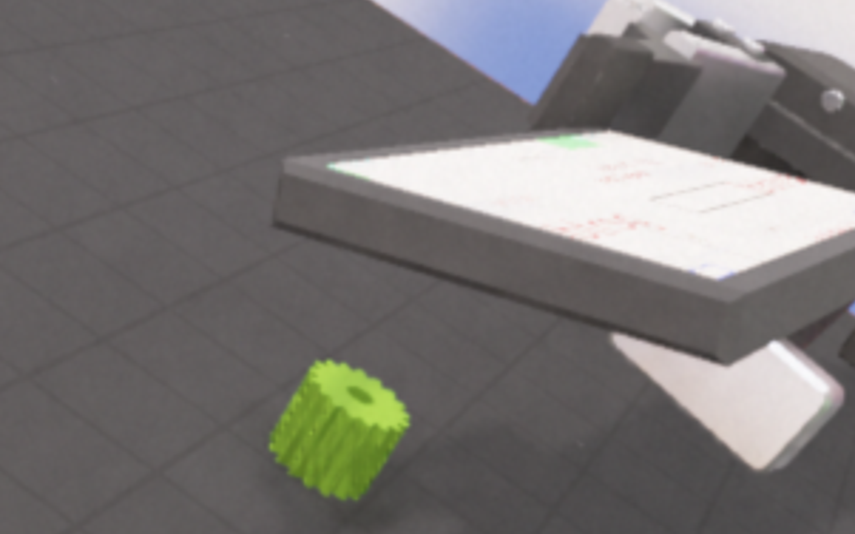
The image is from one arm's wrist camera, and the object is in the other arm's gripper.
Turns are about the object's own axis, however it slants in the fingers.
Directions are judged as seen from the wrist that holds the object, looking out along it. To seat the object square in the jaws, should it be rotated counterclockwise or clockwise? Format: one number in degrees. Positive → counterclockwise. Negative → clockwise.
20

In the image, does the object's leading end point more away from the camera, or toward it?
Toward

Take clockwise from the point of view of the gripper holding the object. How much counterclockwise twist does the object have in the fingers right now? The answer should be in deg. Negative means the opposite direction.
-20

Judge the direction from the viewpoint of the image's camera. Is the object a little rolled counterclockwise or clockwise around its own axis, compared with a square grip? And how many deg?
Counterclockwise, 20°

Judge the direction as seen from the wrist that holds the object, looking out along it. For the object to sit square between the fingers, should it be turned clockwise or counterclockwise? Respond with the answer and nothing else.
Counterclockwise
